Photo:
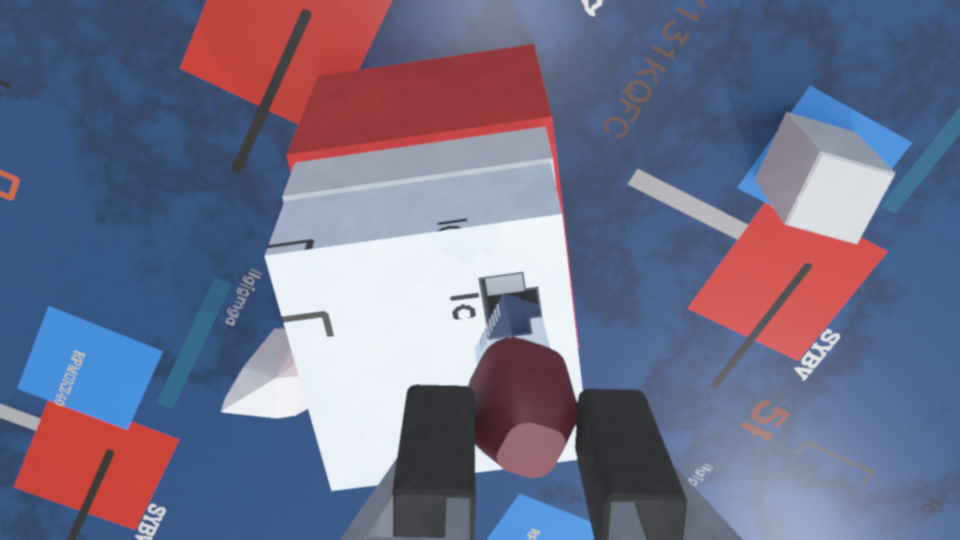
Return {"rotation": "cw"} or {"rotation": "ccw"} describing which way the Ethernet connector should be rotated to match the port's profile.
{"rotation": "ccw"}
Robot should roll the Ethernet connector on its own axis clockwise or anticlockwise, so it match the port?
anticlockwise
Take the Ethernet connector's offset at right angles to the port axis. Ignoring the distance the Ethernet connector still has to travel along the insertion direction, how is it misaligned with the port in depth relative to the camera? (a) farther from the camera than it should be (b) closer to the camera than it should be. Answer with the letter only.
b
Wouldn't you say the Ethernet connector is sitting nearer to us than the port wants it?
Yes
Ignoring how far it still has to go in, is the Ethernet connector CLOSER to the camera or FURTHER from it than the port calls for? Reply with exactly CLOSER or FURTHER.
CLOSER
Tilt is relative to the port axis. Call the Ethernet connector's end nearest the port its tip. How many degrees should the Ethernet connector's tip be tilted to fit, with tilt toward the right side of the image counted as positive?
3°
